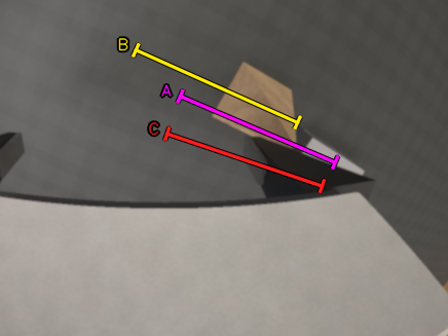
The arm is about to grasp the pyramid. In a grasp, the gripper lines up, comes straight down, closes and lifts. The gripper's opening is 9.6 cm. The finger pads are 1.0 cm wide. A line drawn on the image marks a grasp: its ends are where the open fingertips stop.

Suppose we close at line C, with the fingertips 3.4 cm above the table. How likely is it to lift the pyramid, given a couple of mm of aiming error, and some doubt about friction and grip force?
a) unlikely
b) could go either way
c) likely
a
